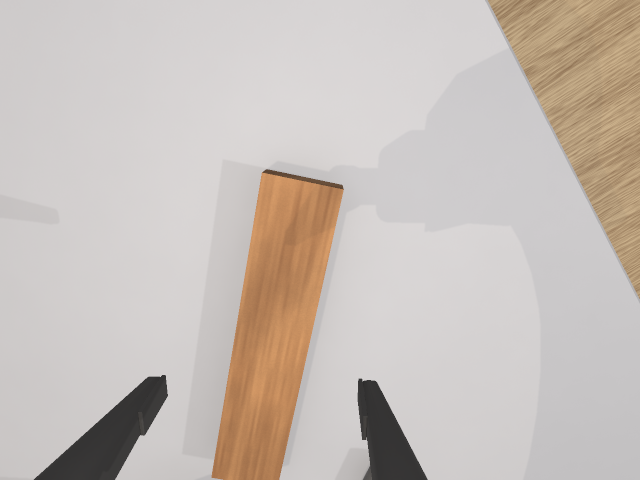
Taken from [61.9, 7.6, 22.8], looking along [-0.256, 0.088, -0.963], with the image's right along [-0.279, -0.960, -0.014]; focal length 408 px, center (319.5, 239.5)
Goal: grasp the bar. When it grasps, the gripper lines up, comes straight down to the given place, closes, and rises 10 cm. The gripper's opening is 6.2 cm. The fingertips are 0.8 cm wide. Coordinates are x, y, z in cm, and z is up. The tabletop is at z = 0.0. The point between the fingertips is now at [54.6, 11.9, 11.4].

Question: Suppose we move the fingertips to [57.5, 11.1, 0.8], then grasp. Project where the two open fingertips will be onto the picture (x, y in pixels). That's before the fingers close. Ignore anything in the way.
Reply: [232, 221] and [343, 223]

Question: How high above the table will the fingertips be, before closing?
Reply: 0.8 cm

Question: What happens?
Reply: It's held firmly, and lifts cleanly.

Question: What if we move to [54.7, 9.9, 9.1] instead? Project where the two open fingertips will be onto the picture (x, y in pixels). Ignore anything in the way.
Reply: [238, 332] and [403, 335]

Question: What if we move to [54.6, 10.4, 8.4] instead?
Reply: [230, 329] and [388, 332]

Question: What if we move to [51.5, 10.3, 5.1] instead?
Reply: [269, 351] and [395, 354]

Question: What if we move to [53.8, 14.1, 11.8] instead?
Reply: [107, 430] and [298, 434]

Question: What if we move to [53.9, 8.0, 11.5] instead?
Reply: [285, 376] and [481, 380]

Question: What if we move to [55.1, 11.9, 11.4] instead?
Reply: [161, 373] and [354, 376]

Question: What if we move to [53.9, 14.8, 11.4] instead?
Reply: [95, 423] and [279, 427]
